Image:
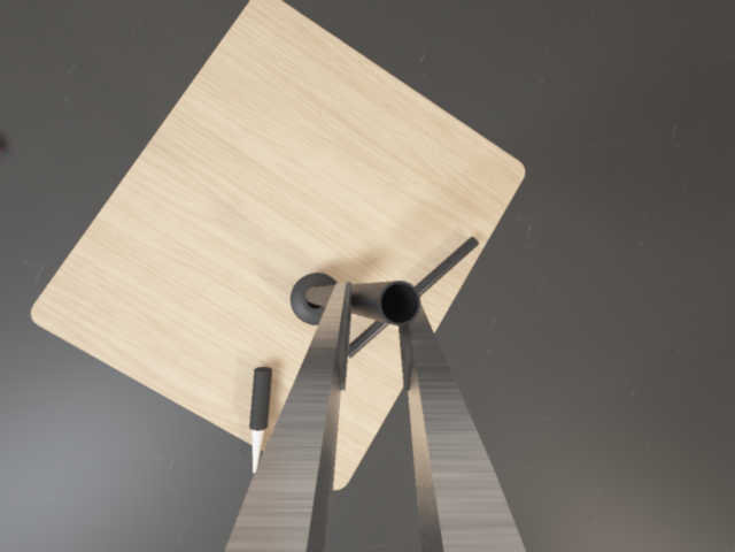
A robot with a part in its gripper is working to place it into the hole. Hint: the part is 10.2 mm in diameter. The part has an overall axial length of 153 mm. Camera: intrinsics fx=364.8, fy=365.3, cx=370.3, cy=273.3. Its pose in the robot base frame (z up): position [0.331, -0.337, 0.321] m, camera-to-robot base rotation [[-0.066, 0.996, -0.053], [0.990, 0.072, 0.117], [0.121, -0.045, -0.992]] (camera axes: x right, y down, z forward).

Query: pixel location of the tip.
(314, 295)
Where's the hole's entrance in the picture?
(315, 300)
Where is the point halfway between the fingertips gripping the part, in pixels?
(374, 294)
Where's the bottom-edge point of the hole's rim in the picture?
(315, 309)
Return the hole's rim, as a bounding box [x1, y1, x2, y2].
[306, 291, 324, 309]
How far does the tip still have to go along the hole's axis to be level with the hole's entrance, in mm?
Hard to tell from nearly end-on: roughly 9 to 36 mm. A look from the side would settle it.
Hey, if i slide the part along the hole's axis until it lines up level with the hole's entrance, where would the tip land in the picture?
(315, 294)
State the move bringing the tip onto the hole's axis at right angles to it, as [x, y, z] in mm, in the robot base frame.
[4.0, 0.4, 0.0]
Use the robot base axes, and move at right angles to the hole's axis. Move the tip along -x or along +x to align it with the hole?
+x
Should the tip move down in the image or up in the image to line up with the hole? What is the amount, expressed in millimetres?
down, 4 mm
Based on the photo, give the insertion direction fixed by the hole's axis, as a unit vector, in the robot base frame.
[0.00, 0.00, -1.00]
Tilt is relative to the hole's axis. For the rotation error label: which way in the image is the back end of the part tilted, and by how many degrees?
Right, 9.0°
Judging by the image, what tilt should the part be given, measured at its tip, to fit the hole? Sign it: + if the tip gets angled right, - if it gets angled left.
9.0°
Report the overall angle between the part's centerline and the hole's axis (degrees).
9.0°
